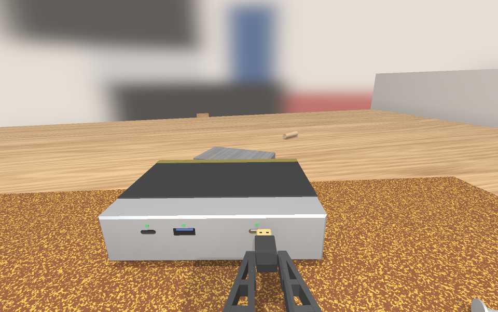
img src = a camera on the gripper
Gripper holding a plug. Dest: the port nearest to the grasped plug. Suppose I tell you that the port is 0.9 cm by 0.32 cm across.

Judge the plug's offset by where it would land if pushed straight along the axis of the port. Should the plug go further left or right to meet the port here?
left

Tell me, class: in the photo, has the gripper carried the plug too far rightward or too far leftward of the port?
It has carried it too far rightward.
